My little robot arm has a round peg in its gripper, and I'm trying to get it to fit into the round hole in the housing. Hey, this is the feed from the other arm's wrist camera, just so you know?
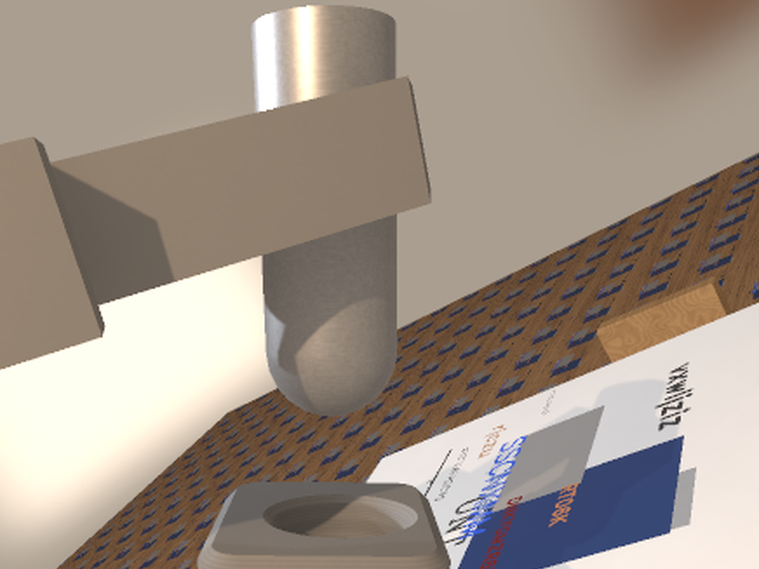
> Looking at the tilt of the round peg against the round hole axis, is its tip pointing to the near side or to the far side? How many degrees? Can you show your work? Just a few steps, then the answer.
If it were straight, the round peg would be seen about 80° from end-on
It's seen about 81° from end-on
Its rear end leans 81 - 80 = 1° to the far side, so its tip points to the near side
=> 1 degree to the near side
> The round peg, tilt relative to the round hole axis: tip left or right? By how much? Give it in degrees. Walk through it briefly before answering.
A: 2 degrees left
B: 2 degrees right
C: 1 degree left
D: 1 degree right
Tip at (333, 414)
50 mm back along its center line: (325, 120)
If it were straight, that would be at (334, 119)
The difference has a component of 9.1 px left
At about 5.93 px/mm, that's 9.1 / 5.93 = 1.5 mm
Its rear end leans asin(1.5 / 50) = 2° that way, so its tip points right
=> B
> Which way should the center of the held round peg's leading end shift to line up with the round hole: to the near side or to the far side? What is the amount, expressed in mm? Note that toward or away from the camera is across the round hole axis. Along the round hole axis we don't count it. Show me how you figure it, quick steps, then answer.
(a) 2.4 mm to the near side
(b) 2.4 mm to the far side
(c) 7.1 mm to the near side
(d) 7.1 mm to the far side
Tip at (333, 414), round hole at (340, 514)
Gap along the axis ≈ 19.9 mm
Pushed straight in, it lands at (332, 517)
Its miss has a component of 3.5 px to the near side
Scale that way ≈ 1.47 px/mm
Offset = 3.5 / 1.47 = 2.4 mm
=> b
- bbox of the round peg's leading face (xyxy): [320, 412, 345, 416]
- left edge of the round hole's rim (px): (270, 513)
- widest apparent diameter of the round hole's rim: 140 px
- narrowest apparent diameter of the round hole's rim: 39 px
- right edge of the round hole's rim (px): (410, 514)
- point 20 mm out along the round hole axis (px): (341, 412)
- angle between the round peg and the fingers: 104 degrees
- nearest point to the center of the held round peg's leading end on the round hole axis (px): (341, 412)
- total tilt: 2 degrees
